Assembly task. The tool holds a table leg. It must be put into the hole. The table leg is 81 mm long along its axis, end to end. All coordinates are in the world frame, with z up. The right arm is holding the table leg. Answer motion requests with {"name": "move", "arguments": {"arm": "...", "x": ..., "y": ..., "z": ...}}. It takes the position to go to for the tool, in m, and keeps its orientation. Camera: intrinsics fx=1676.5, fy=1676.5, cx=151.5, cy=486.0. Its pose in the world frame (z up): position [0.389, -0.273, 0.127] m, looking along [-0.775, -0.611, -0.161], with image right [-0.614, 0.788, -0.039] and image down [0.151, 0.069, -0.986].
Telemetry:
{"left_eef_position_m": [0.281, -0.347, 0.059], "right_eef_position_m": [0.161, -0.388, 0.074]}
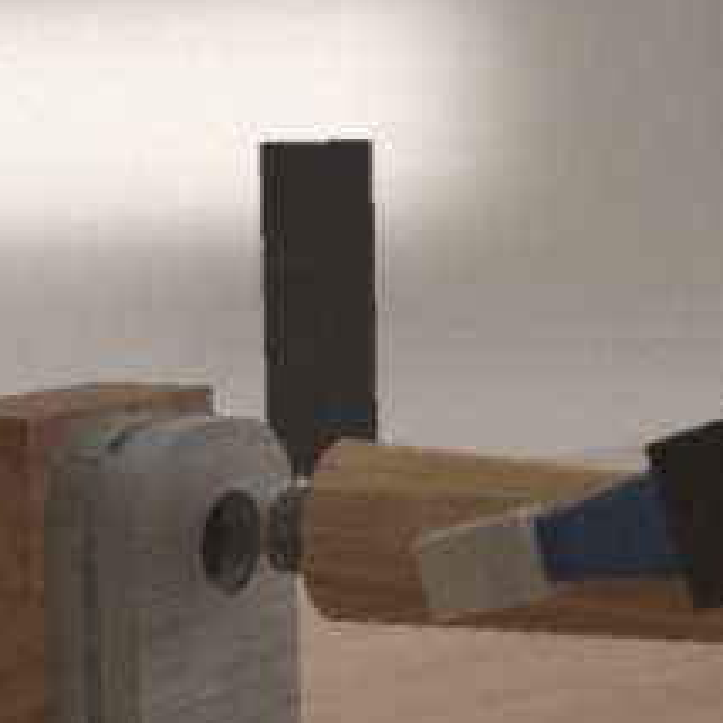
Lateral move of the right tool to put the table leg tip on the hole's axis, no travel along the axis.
{"name": "move", "arguments": {"arm": "right", "x": 0.166, "y": -0.388, "z": 0.071}}
